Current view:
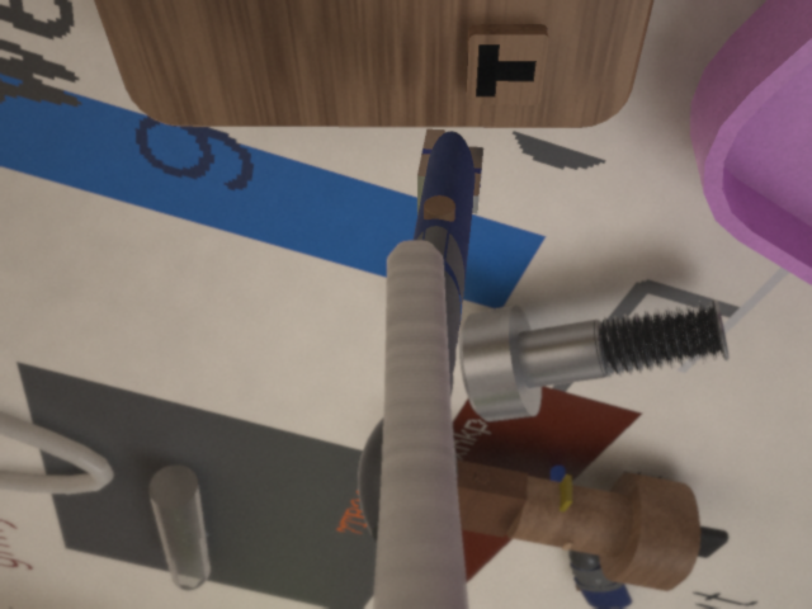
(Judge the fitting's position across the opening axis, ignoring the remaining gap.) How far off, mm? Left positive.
7 mm

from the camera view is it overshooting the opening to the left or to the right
to the left

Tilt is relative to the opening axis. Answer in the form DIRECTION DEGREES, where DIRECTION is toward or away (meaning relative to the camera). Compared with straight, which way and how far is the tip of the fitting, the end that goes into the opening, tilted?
away 2.4

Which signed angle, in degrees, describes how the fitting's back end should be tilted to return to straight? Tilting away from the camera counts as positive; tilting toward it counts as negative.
+2.4°

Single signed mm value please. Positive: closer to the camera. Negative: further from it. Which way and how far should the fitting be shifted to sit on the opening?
5

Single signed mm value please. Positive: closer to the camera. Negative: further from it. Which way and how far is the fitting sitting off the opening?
-5

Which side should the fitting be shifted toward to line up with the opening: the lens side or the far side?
the lens side

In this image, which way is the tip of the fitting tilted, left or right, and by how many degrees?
Right, 5.1 degrees

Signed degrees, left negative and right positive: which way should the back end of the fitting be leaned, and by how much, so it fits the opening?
+5.1°

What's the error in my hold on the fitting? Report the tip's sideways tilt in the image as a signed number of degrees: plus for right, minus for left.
5.1°
